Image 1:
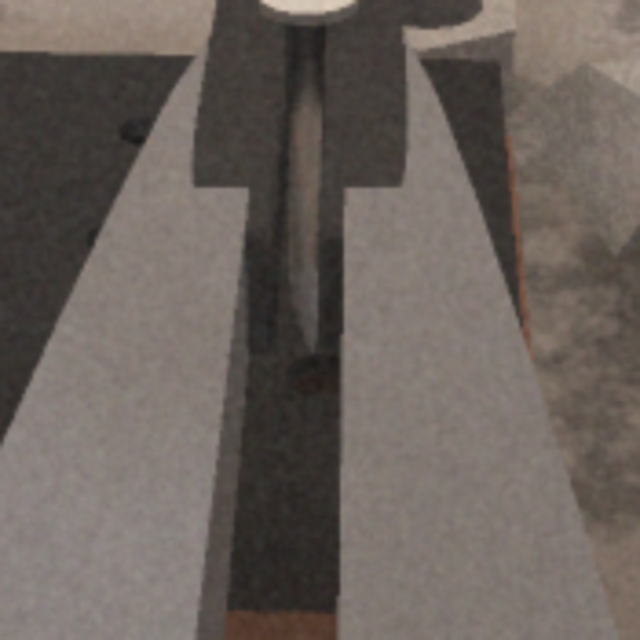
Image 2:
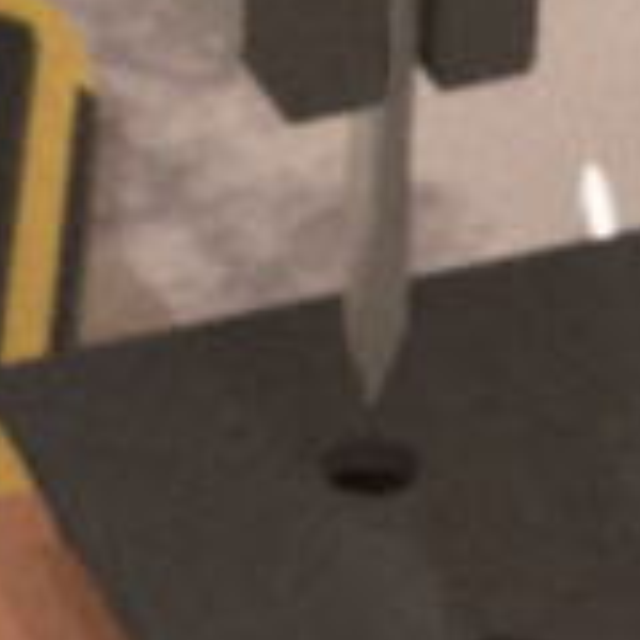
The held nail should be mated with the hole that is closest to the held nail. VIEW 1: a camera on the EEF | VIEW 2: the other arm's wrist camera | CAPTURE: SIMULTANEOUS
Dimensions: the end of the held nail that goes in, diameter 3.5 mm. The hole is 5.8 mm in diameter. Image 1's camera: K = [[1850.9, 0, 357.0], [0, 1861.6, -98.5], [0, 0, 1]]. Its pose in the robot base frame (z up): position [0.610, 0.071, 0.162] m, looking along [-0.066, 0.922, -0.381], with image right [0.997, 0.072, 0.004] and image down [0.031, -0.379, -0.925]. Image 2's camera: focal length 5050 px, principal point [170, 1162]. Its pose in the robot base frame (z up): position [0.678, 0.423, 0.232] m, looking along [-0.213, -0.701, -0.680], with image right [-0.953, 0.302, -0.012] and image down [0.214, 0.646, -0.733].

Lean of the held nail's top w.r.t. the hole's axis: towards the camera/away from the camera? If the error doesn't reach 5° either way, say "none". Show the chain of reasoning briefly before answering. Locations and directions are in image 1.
If it were straight, the held nail would be seen about 54° from end-on
It's seen about 56° from end-on
Its top leans 56 - 54 = 2° away from the camera, so its leading end points towards the camera
Answer: none
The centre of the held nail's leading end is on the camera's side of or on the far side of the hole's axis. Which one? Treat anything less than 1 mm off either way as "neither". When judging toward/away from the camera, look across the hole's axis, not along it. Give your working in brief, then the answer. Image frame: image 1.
Image 1: leading end at [311, 349], hole at [320, 374]
Image 2: leading end at [371, 399], hole at [369, 466]
Let g be the gap along the axis, d the offset away from image 1's camera, and s the offset to the right in image 1
s ≈ -0.7 mm
In image 1 it looks 2.0 mm out along the axis: 0.8 g + 0.6 d = 2.0
In image 2 it looks 3.8 mm out along the axis: 0.82 g - 0.52 d - 0.25 s = 3.8
Solving: g = 3.5 mm, d = -1.4 mm
Answer: Camera's side
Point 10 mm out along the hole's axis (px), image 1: [319, 273]
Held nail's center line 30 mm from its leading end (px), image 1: [308, 15]
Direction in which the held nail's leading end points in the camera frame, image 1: [0.00, 0.94, 0.35]
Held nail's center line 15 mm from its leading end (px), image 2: [380, 174]
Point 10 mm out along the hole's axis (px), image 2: [372, 317]
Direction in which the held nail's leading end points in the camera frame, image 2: [0.00, 0.71, 0.70]
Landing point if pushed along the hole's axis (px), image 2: [370, 451]
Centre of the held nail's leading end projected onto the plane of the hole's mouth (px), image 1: [312, 384]
